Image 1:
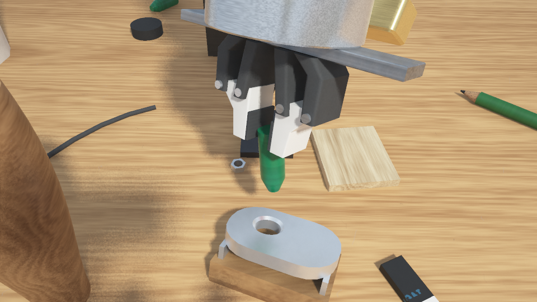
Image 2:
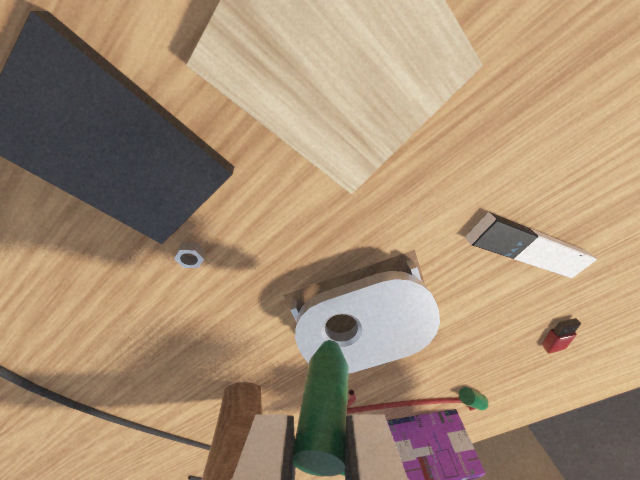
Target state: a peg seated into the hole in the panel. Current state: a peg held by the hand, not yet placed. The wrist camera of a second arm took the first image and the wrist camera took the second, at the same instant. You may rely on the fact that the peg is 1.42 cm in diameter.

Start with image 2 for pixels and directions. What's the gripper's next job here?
Tilt the peg's rear end 8° to the right and 8° nearer to the camera, pivoting on its tip. Shift the peg 5.1 mm to the right and 8.0 mm further from the camera. Then slide it straight in.
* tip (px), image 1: [273, 189]
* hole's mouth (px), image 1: [268, 224]
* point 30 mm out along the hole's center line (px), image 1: [276, 179]
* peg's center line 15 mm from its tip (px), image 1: [272, 166]
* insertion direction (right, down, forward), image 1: [-0.14, 0.90, 0.41]
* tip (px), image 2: [330, 346]
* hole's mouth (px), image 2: [341, 330]
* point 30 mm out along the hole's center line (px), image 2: [348, 386]
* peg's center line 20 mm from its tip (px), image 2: [325, 398]
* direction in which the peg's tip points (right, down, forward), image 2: [0.12, -0.49, 0.86]
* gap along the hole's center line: 18.6 mm
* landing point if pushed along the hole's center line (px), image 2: [329, 316]
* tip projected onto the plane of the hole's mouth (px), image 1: [269, 215]
